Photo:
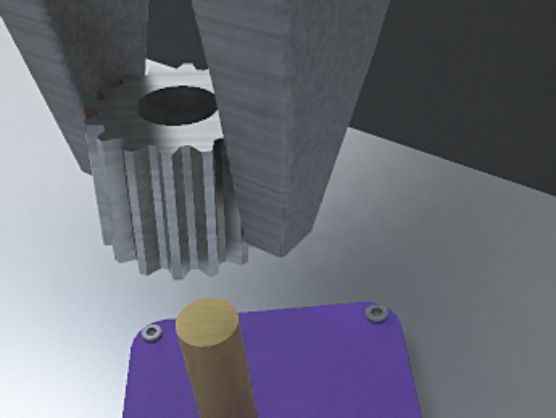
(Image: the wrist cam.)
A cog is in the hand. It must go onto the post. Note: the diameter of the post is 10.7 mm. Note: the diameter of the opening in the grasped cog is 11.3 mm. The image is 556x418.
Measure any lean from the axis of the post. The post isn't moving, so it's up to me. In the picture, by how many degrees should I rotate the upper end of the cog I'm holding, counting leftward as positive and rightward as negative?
6.9°
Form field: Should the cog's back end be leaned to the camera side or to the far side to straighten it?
The back end should be leaned 3.0° to the camera side.
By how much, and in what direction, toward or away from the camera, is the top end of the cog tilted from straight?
3.0° away from the camera
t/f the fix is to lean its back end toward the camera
true
